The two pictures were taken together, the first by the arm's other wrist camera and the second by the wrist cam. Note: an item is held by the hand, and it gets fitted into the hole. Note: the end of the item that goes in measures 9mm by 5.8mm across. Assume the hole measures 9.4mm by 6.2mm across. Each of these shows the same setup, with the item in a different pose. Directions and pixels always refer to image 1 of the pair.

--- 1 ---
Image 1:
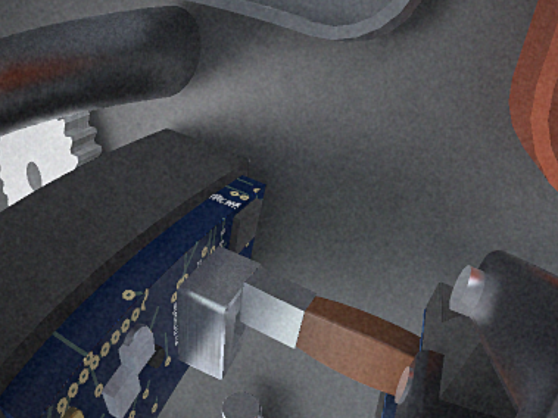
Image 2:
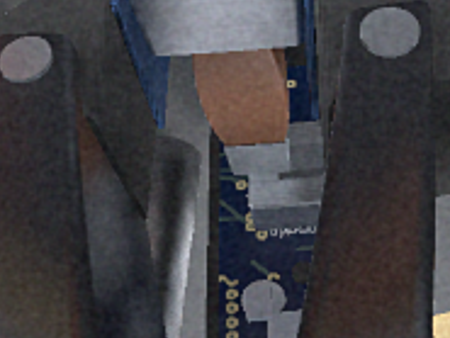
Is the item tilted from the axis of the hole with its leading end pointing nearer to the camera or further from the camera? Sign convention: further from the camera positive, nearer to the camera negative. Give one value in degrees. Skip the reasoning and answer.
4
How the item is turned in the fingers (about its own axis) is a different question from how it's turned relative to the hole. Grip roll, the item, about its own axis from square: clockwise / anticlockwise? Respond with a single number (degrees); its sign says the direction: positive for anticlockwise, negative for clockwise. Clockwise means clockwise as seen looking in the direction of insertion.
-1
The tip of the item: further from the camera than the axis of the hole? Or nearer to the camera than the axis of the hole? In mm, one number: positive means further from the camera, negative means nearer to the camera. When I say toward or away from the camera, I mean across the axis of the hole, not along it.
-4.4
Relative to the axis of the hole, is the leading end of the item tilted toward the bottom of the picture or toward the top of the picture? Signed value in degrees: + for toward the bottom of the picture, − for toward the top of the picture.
-3
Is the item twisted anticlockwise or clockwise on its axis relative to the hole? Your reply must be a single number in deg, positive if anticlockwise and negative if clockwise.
-1

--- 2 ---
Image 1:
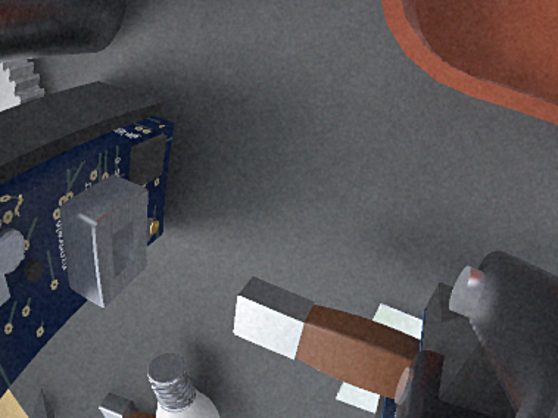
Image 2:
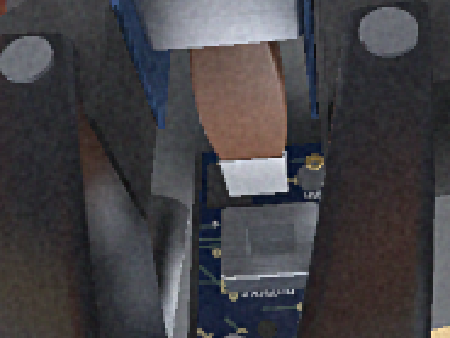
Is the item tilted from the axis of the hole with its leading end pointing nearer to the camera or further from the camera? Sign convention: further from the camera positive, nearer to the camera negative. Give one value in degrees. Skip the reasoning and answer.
0
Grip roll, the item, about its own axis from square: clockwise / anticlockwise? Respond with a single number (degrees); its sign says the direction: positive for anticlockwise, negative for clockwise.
0
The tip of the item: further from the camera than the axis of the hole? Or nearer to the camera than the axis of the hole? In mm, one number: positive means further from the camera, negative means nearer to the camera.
0.0
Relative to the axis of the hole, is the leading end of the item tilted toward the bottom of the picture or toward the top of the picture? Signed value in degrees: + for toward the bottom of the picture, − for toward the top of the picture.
0
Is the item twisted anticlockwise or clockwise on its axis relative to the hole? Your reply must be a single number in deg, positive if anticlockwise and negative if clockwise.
0

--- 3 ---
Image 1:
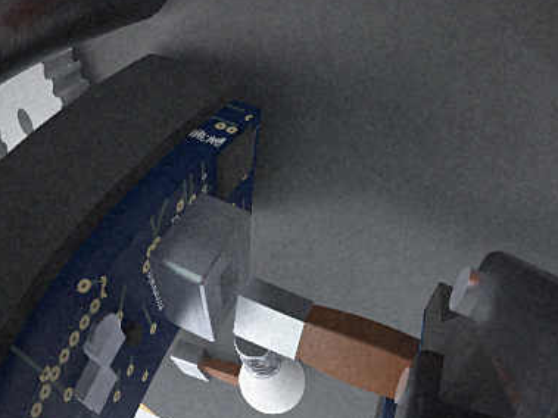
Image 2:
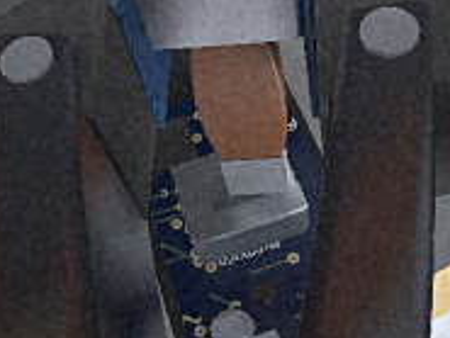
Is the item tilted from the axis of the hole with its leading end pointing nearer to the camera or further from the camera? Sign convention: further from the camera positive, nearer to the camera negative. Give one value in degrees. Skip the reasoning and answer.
0
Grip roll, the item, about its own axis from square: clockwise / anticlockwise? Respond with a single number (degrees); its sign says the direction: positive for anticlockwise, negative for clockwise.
0
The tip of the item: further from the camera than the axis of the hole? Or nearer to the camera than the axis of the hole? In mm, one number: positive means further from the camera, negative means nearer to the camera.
2.5
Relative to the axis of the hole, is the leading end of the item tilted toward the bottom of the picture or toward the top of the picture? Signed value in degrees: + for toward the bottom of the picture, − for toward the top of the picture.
0
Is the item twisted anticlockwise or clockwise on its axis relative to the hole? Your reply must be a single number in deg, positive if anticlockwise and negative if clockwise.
-18

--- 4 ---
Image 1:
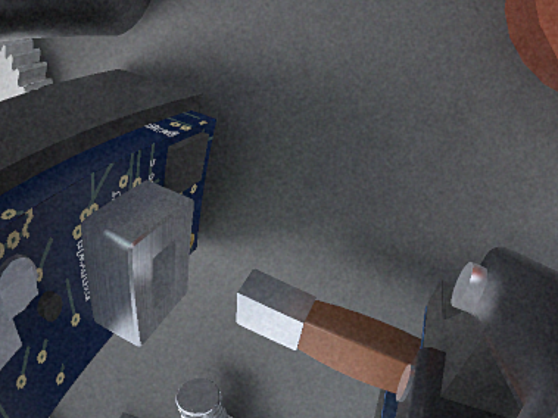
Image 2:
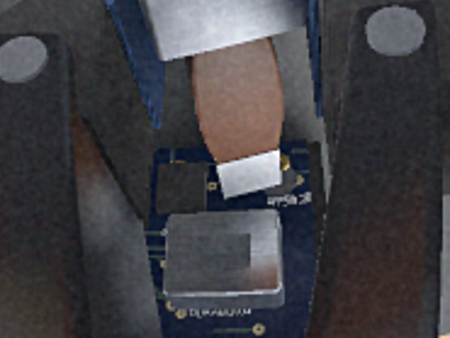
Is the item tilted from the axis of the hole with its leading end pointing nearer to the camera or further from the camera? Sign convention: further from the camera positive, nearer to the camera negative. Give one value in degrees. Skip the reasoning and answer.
-1
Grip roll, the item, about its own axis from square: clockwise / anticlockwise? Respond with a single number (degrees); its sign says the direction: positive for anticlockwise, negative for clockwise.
13
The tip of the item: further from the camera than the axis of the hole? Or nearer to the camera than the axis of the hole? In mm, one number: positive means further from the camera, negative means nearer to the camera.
10.1
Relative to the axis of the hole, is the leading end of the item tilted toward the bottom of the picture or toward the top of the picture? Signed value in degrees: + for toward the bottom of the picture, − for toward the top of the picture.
-2
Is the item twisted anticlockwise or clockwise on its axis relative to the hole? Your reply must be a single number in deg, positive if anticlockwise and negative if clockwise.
13

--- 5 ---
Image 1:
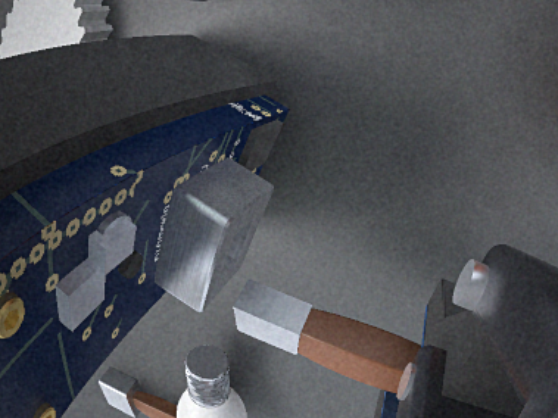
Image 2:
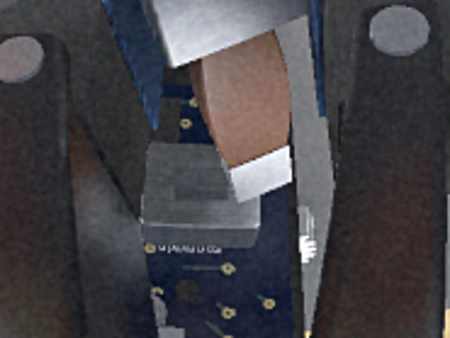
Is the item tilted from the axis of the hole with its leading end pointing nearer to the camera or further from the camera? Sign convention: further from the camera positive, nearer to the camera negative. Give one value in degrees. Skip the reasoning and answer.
6
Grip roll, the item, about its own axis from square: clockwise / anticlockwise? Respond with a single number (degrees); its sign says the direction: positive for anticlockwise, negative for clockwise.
22
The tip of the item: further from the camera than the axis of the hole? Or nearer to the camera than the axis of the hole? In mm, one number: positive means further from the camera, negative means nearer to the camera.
5.2
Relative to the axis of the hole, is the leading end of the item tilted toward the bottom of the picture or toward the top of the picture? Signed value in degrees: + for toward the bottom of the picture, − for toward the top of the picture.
8
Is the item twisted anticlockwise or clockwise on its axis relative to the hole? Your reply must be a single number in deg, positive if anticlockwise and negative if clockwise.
22

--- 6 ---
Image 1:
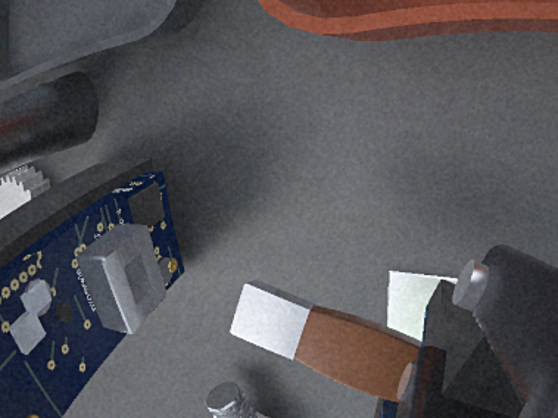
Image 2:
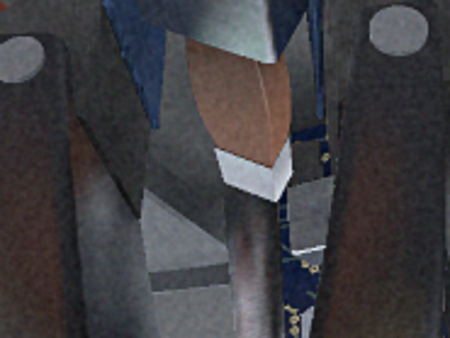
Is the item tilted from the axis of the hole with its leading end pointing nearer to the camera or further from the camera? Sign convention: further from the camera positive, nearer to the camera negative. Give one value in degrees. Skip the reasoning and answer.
-13
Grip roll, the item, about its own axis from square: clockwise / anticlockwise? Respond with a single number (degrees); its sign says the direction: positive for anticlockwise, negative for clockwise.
-28
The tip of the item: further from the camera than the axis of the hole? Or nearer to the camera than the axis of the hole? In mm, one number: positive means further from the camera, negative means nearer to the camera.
-5.6
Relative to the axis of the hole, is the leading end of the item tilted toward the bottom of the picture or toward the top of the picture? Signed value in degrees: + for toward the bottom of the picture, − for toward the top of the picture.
-15
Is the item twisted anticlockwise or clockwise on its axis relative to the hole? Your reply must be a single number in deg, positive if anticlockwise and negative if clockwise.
-28
